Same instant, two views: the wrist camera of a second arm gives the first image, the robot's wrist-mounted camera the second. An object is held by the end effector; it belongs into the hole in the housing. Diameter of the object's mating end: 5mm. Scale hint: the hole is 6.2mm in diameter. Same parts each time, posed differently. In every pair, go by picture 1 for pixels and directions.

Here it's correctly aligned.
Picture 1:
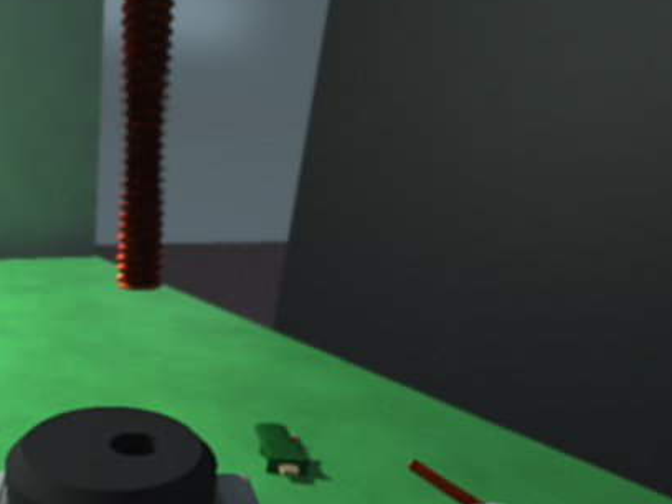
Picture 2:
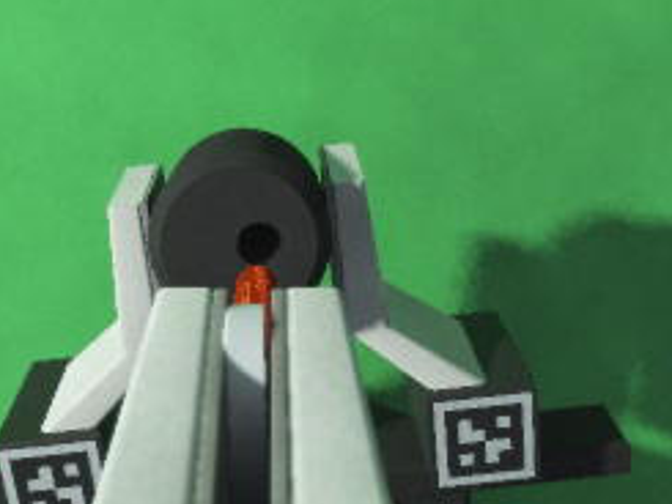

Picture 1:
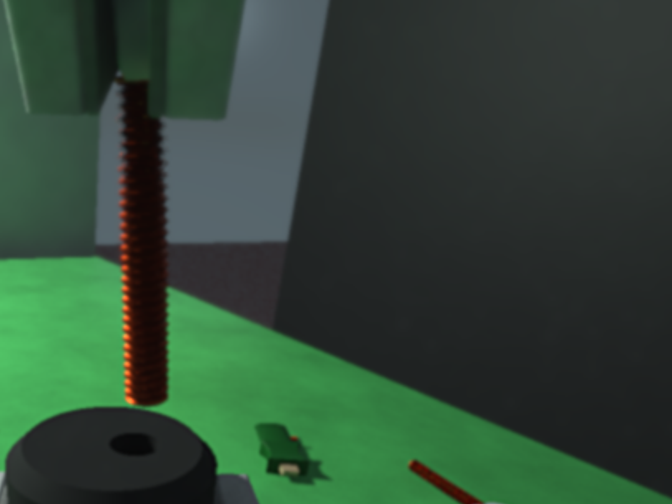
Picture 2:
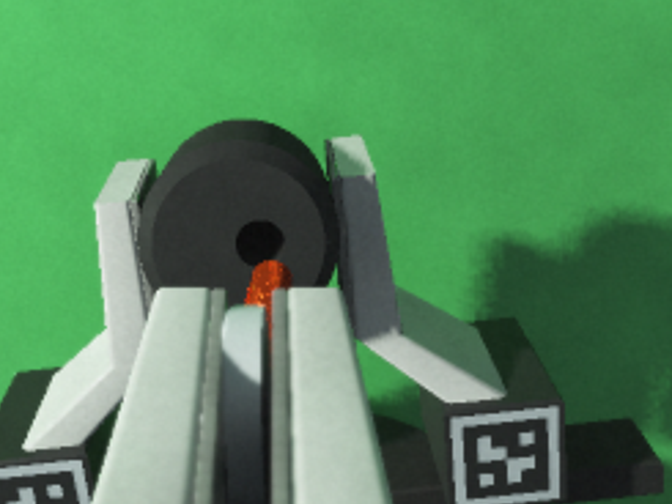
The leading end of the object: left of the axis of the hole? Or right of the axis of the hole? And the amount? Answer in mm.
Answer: right, 1 mm
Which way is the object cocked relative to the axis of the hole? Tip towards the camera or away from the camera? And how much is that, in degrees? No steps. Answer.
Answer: away, 1 degree
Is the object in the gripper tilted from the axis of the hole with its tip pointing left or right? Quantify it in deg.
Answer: right, 3 degrees

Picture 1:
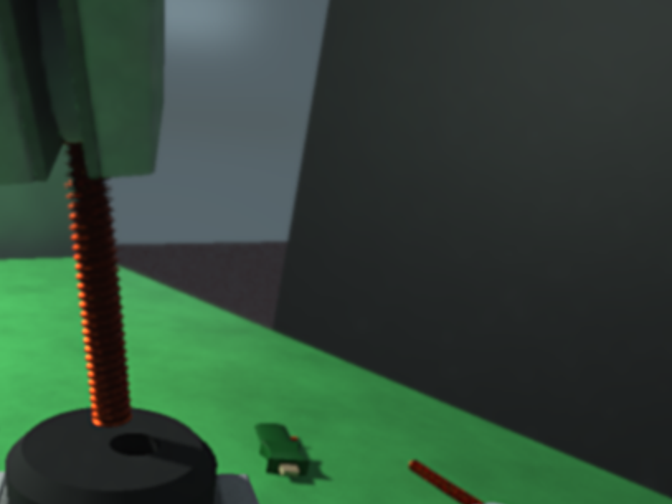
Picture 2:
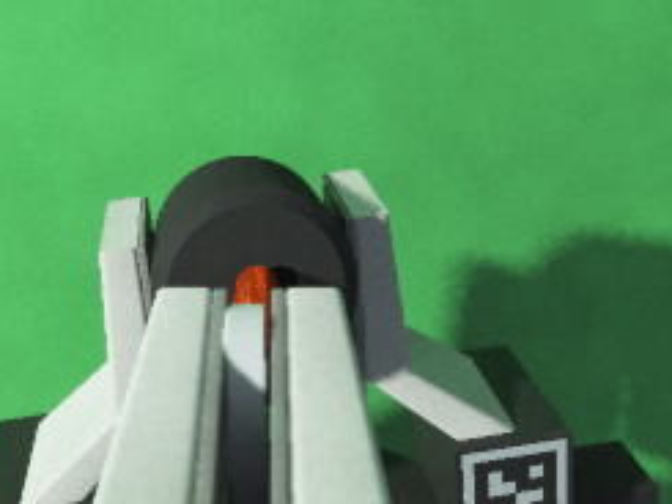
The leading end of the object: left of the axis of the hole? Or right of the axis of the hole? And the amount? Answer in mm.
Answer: left, 3 mm
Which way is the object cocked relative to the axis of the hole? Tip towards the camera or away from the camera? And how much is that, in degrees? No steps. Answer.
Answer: 0 degrees
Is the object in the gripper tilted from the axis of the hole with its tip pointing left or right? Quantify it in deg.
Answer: right, 6 degrees

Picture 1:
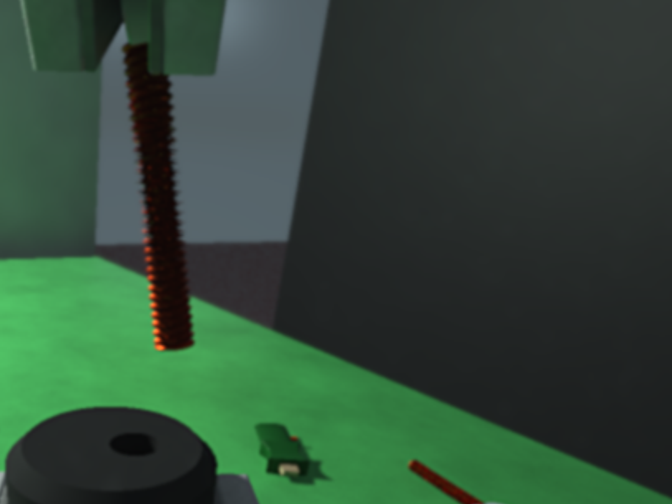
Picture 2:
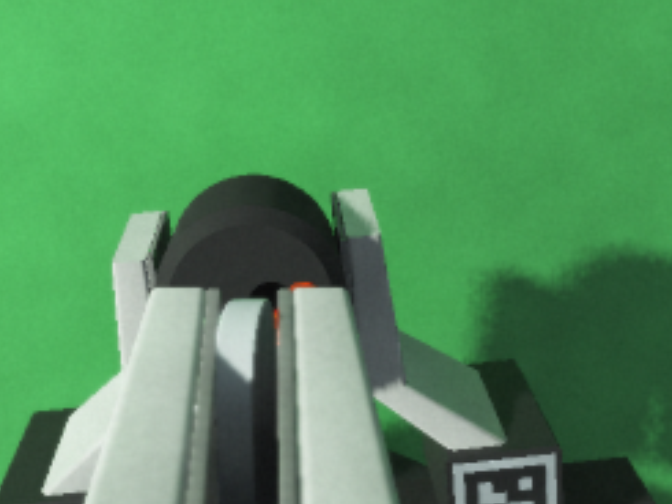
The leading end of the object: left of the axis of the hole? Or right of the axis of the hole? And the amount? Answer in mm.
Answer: right, 4 mm
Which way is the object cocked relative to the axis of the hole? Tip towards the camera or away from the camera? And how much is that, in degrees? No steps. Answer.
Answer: towards, 4 degrees
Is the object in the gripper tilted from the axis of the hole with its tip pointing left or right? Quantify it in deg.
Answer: right, 9 degrees
